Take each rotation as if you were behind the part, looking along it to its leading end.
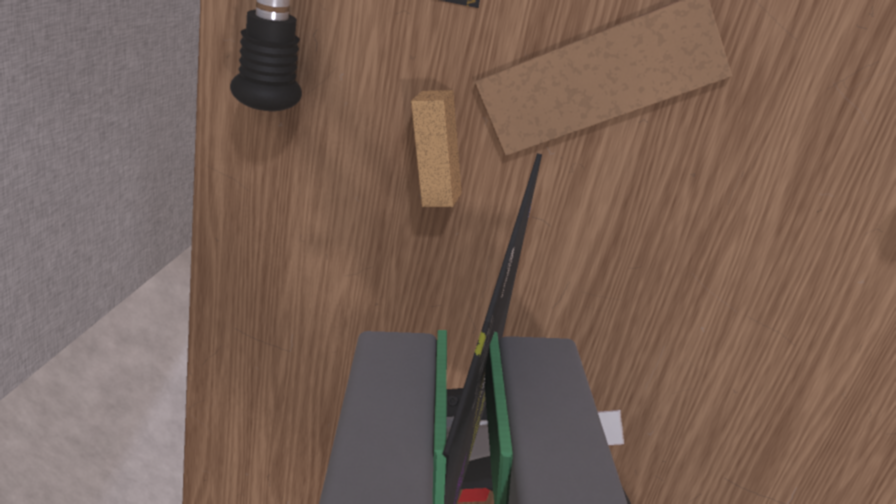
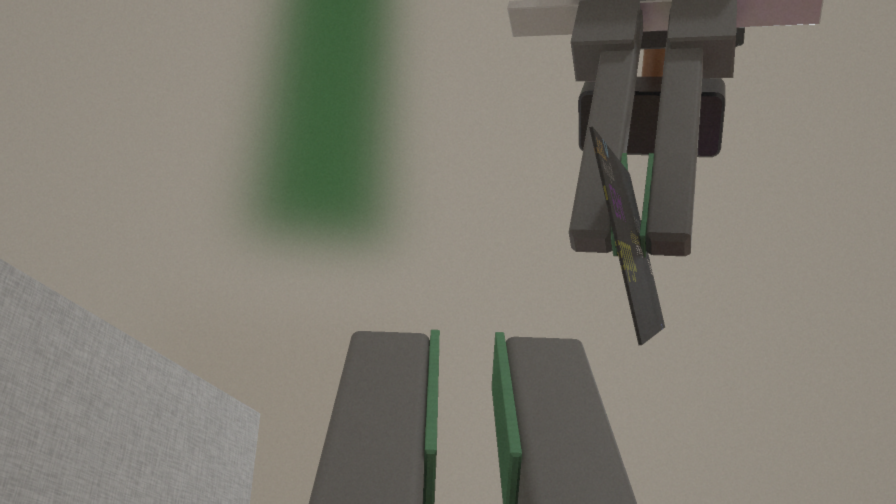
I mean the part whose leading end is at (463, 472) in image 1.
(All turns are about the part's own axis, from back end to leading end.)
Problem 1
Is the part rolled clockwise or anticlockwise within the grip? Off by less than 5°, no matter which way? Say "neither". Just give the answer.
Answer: clockwise
